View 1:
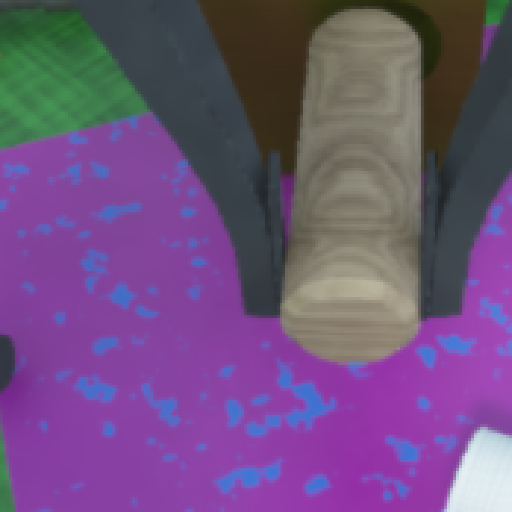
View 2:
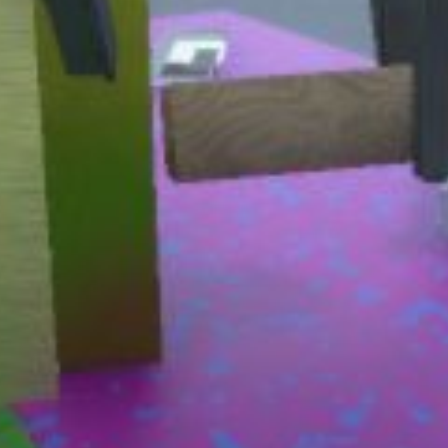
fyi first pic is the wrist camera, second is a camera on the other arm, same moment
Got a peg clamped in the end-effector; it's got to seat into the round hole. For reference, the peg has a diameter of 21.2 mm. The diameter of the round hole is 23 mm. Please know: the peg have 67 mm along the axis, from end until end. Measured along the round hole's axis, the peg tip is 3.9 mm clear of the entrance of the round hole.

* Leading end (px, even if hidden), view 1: (365, 48)
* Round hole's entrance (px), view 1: (383, 48)
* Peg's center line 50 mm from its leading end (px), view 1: (354, 247)
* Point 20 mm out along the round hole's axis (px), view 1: (385, 120)
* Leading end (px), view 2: (163, 134)
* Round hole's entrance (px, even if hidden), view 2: (143, 146)
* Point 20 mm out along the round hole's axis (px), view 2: (237, 140)
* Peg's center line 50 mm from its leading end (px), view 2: (395, 114)
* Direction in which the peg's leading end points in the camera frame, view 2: [-0.99, 0.08, -0.14]
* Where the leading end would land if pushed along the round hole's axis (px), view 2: (144, 135)
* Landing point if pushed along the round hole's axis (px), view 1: (365, 34)
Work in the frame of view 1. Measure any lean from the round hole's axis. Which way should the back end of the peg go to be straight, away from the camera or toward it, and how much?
Away from the camera, 2 degrees.
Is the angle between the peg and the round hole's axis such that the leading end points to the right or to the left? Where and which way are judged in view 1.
Right
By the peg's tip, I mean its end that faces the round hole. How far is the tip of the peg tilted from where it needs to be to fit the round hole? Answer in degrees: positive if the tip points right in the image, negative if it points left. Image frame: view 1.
+2°
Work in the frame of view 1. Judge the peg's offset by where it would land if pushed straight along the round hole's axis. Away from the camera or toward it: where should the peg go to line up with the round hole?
Away from it
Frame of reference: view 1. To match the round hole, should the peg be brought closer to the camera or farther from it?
Farther
